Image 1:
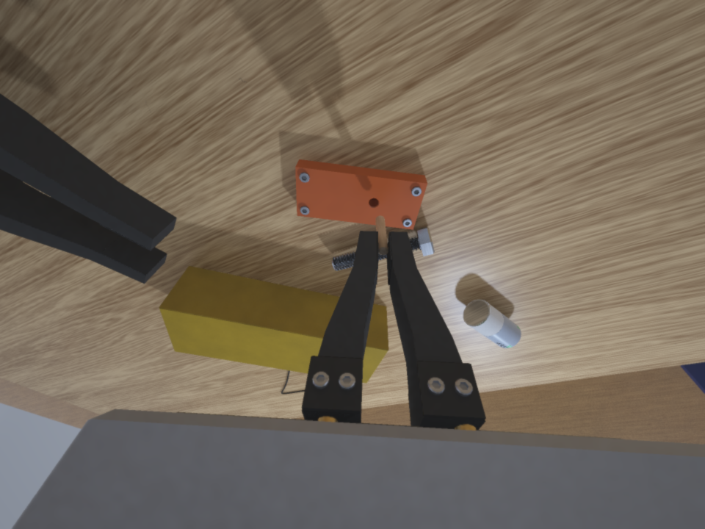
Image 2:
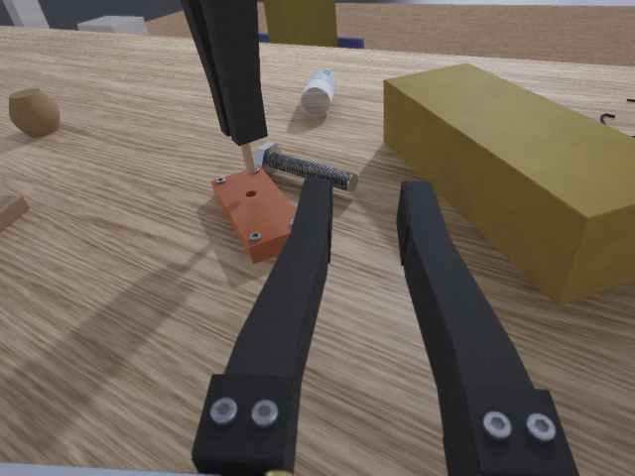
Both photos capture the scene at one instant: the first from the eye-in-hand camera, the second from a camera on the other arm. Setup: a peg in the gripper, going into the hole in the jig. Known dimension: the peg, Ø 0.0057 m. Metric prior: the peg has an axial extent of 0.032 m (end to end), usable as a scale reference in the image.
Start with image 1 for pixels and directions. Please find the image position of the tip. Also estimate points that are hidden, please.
[379, 218]
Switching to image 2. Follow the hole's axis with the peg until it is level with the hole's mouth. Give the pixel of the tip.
[255, 188]
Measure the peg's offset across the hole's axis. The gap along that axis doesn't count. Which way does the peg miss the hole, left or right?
right
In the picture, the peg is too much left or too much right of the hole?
Too much right
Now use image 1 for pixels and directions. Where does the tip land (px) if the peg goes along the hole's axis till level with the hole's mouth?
[379, 209]
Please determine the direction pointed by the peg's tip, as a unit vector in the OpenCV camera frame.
[0.02, -0.68, 0.74]
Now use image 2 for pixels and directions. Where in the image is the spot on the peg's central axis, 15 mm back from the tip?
[246, 150]
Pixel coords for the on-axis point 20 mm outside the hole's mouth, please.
[244, 164]
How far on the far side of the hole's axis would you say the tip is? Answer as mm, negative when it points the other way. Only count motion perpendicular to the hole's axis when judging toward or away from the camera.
5.4
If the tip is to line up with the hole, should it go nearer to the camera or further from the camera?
nearer
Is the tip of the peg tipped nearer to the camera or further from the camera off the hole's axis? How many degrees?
nearer, 1.8 degrees
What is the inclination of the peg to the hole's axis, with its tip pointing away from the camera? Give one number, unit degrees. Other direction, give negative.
-1.8
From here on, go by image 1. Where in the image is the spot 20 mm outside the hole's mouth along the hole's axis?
[373, 220]
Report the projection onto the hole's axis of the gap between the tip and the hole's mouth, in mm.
10.7 mm
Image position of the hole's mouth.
[373, 202]
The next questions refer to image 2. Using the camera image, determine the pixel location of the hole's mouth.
[250, 193]
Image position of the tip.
[251, 172]
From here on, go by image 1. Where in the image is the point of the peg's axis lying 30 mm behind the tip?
[382, 249]
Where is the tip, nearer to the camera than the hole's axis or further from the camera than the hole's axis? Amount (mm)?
further, 5.1 mm
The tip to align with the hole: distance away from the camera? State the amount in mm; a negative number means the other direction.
-5.1
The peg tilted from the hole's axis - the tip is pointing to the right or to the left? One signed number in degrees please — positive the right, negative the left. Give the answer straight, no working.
-1.8
